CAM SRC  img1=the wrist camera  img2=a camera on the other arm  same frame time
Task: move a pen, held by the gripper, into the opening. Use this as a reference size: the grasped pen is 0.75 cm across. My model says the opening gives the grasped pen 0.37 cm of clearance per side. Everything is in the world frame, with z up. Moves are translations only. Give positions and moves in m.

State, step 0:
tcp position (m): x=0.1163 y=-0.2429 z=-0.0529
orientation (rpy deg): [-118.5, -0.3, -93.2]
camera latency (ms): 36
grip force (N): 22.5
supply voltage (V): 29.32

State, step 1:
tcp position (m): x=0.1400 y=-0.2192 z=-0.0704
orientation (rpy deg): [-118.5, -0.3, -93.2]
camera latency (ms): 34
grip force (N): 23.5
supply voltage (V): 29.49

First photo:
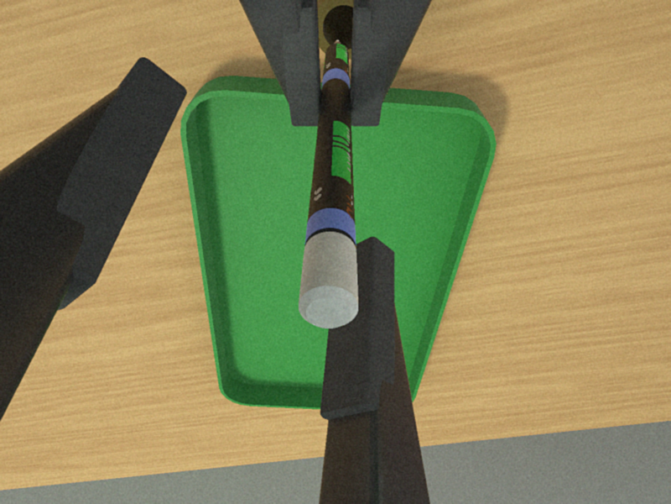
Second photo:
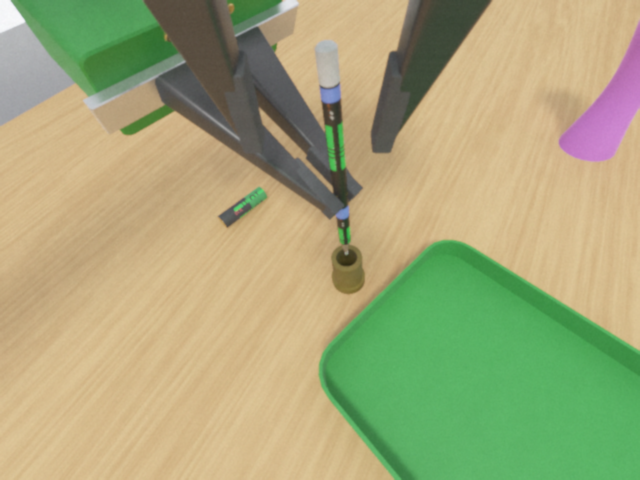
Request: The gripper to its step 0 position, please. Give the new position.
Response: x=0.1163 y=-0.2429 z=-0.0529

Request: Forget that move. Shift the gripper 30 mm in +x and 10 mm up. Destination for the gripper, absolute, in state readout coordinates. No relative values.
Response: x=0.1700 y=-0.2192 z=-0.0604
